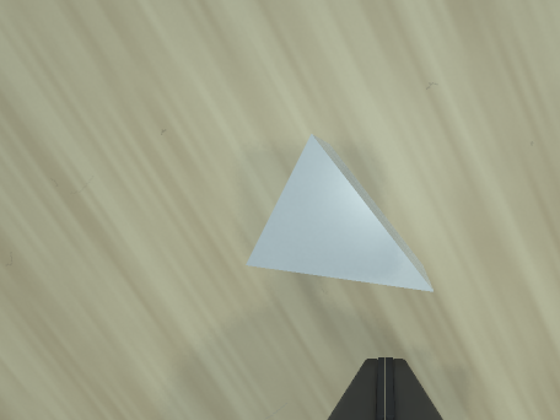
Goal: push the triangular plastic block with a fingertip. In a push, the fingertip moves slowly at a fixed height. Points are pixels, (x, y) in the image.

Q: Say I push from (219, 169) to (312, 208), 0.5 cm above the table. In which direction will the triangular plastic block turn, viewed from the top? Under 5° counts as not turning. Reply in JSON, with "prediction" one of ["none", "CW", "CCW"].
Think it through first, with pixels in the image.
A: In the image, it goes mostly right.
The center of mass is at (338, 225). Projected to the push's height, it's at (342, 221).
The push's line passes through the center of mass.
Pushing right, through the center of mass, slides it with almost no turn.
Answer: {"prediction": "none"}
